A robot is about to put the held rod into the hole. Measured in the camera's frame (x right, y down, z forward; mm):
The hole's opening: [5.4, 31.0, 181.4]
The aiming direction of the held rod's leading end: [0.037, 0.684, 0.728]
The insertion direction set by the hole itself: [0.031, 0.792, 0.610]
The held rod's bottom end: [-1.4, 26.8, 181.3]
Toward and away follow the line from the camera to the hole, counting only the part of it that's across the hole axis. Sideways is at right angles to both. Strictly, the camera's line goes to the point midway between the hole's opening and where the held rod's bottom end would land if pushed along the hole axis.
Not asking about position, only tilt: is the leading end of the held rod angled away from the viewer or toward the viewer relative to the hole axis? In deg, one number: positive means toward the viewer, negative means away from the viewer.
-9.2
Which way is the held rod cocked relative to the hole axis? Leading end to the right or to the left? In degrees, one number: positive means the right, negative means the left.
0.5
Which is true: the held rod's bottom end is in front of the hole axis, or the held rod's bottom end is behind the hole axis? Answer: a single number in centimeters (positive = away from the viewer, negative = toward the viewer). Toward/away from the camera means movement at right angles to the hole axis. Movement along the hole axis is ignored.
0.3
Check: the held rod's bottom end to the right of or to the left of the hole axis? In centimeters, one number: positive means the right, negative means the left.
-0.7
